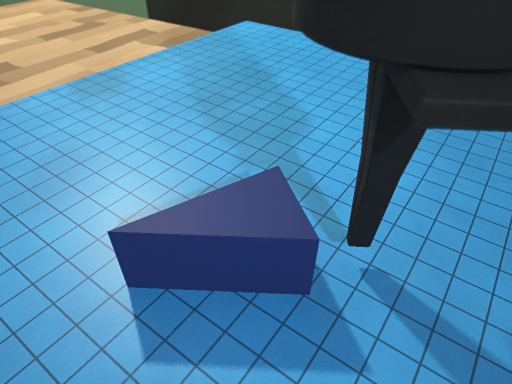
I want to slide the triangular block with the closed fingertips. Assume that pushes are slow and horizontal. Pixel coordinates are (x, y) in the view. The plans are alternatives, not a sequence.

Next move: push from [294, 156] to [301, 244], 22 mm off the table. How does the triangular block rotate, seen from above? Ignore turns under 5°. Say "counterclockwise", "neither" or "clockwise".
clockwise

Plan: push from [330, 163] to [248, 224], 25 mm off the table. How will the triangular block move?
It slides along with almost no turn.

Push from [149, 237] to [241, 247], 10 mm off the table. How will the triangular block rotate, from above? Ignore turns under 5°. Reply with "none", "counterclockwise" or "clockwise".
counterclockwise

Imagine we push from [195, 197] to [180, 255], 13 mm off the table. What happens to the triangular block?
It slides, and turns counterclockwise by about 25° (seen from above).

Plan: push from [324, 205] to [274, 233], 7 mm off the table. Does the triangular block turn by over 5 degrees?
No.
